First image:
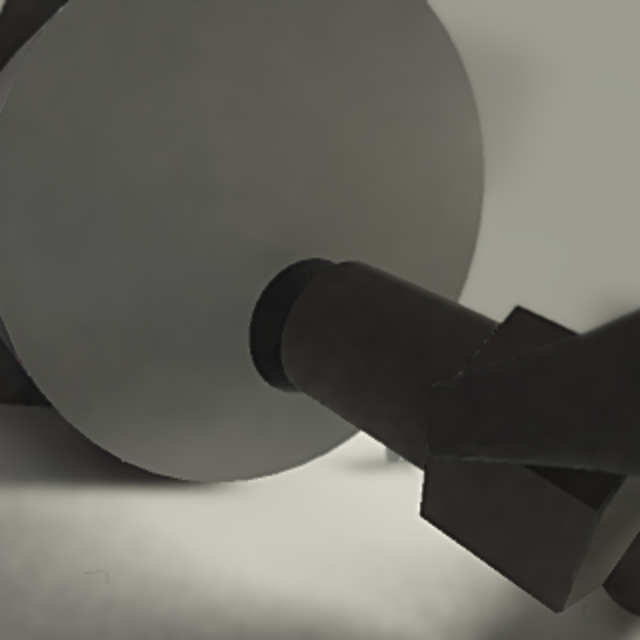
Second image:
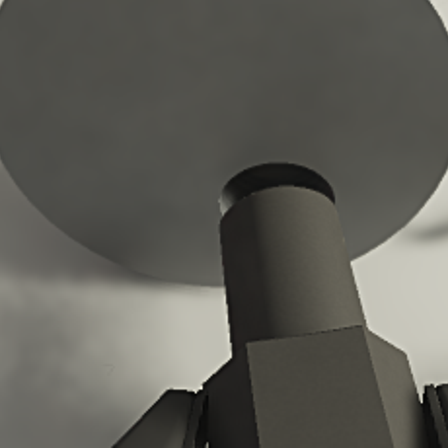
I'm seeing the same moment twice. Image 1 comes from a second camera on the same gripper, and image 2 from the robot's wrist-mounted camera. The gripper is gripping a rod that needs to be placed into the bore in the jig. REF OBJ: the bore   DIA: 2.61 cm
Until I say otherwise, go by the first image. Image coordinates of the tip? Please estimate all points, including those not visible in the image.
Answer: [330, 325]

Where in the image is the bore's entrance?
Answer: [308, 327]

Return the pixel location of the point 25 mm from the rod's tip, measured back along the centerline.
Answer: [436, 382]

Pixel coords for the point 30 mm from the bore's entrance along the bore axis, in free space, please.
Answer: [425, 373]

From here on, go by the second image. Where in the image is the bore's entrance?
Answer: [277, 204]

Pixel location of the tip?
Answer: [277, 217]

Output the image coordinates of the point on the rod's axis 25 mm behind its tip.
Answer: [295, 317]

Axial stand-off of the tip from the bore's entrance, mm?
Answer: 6 mm

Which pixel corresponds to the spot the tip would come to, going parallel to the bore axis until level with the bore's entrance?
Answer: [277, 199]

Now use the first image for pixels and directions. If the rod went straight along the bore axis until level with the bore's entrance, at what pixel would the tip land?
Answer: [311, 318]

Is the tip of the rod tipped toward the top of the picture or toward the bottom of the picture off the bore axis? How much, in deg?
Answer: up, 6 deg

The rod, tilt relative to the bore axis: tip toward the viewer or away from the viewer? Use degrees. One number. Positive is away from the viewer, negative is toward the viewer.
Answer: -7
